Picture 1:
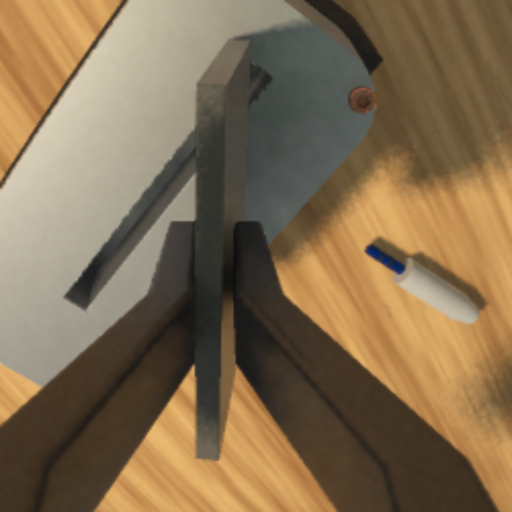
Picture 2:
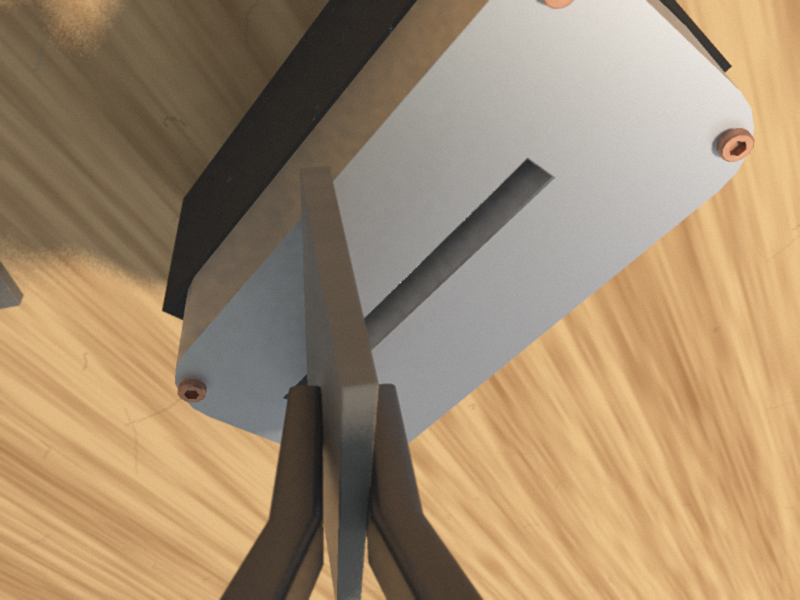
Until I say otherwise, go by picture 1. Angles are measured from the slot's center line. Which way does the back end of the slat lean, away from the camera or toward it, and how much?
Toward the camera, 5 degrees.
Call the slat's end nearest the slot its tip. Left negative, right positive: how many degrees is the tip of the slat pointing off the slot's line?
7°
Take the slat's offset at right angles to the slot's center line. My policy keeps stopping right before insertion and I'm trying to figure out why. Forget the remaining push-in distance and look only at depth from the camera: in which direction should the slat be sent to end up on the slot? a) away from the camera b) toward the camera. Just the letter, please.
a
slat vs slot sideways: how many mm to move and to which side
14.4 mm, left
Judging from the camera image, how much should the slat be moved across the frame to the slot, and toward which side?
14.4 mm toward the left
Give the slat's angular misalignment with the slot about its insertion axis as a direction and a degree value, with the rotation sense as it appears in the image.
anticlockwise 36 deg
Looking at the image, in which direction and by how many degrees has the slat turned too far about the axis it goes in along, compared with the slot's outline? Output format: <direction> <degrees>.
counterclockwise 36
